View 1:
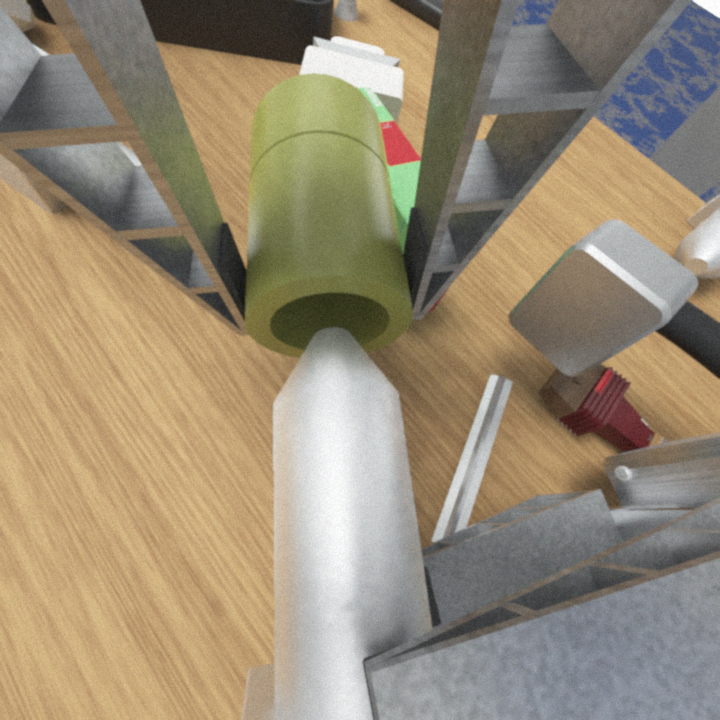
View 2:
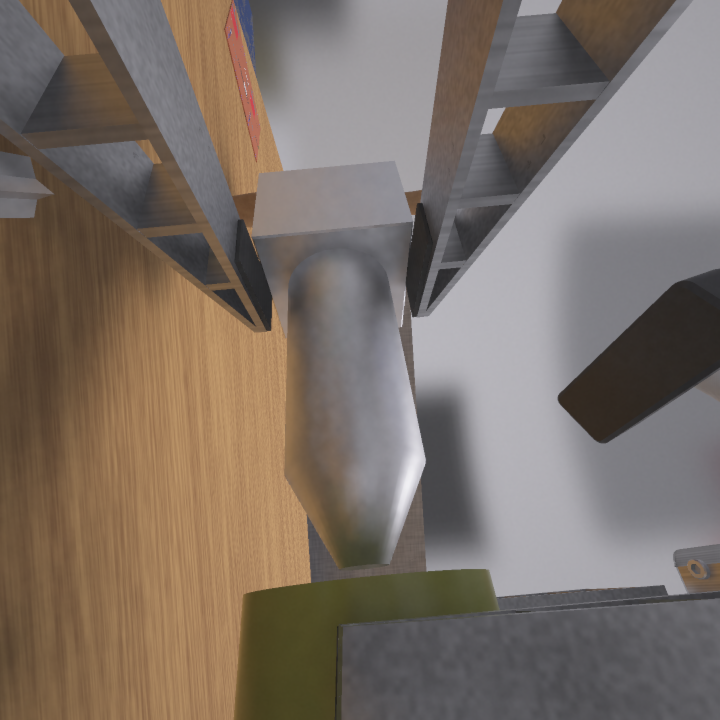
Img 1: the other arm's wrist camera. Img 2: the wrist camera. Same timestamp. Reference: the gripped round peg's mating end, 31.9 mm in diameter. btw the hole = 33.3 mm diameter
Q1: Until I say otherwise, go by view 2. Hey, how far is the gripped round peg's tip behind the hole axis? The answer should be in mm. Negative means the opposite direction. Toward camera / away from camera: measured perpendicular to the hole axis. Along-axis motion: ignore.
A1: -0.3
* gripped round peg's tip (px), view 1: (332, 336)
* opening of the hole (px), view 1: (330, 326)
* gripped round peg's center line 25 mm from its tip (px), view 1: (338, 424)
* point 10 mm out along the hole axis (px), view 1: (332, 359)
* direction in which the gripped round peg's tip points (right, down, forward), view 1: [-0.09, -0.92, 0.37]
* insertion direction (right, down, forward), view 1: [-0.09, -0.92, 0.37]
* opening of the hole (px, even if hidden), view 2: (367, 584)
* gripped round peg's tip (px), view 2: (364, 567)
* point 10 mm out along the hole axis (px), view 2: (361, 528)
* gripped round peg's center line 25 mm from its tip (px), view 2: (353, 446)
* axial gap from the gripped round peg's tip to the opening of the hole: 2.9 mm
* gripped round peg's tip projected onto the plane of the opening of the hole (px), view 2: (365, 584)
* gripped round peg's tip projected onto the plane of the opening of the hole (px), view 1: (331, 326)
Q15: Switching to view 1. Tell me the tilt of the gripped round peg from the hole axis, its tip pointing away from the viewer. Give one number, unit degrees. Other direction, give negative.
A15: -0.1
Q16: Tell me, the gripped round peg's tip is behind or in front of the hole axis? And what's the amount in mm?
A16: behind, 0.2 mm
